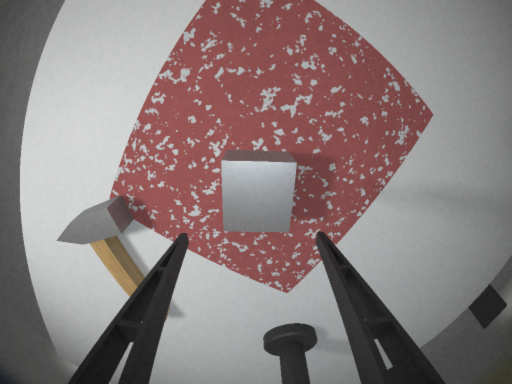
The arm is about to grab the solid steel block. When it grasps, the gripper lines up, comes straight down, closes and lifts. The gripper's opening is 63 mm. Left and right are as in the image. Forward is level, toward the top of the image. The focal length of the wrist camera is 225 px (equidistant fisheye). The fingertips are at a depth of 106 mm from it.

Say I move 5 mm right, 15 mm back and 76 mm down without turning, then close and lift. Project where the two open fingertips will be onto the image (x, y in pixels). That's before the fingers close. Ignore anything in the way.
(219, 199) and (297, 198)

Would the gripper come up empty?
No

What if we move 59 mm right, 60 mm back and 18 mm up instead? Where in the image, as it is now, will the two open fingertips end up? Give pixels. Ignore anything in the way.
(300, 333) and (389, 317)

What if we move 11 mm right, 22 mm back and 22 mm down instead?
(218, 246) and (319, 244)

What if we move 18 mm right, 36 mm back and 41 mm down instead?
(233, 245) and (319, 243)

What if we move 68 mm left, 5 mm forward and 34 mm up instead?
(47, 259) and (154, 279)

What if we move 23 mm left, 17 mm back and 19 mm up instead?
(142, 285) and (272, 291)

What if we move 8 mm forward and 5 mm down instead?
(188, 219) and (315, 217)

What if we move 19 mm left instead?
(153, 237) and (278, 238)

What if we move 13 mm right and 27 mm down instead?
(220, 212) and (325, 210)
